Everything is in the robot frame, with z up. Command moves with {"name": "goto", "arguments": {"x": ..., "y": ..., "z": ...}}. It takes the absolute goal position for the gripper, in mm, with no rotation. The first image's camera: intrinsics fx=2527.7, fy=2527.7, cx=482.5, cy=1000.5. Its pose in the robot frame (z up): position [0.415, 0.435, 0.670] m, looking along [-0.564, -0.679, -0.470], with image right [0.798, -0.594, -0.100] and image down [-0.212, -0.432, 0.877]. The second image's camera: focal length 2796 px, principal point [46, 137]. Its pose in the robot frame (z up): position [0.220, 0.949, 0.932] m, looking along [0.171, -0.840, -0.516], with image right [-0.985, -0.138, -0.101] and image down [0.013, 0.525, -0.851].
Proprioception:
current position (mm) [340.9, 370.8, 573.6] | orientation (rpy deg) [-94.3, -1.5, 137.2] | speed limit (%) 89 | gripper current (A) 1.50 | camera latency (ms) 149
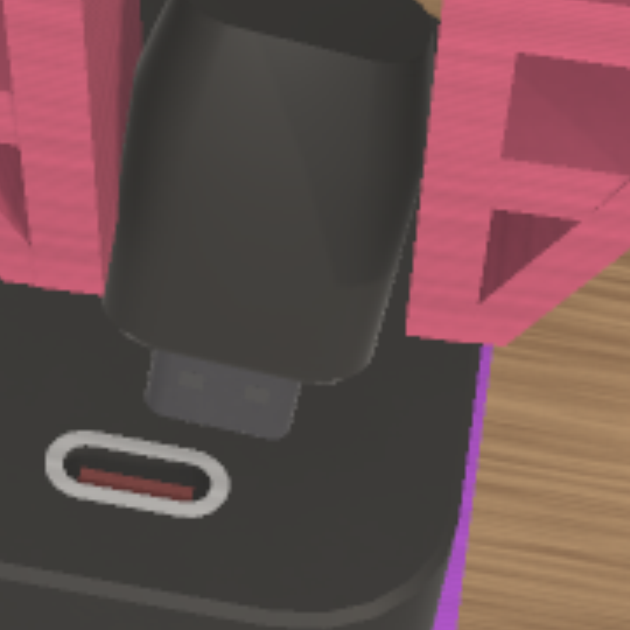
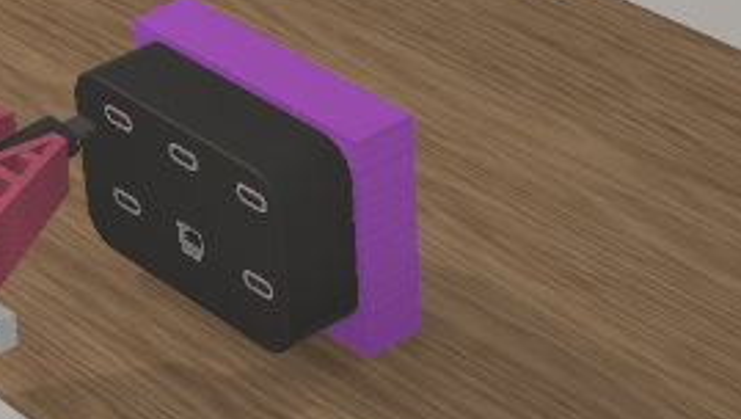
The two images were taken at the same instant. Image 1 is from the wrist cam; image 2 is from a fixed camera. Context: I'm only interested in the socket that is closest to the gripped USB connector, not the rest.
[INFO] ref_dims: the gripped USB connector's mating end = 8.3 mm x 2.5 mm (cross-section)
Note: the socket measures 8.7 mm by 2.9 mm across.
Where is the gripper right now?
[340.9, 370.8, 573.6]
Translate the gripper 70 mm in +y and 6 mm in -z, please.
{"name": "goto", "arguments": {"x": 340.9, "y": 440.8, "z": 567.6}}
